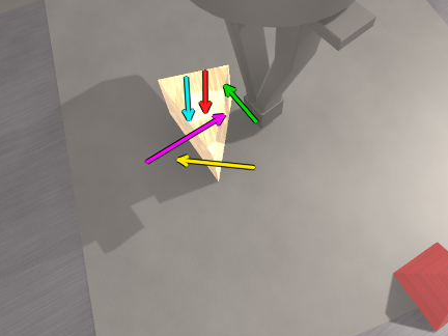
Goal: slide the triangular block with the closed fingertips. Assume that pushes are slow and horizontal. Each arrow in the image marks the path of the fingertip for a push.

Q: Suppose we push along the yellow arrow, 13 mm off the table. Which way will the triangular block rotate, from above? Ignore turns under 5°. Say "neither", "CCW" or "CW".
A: CW
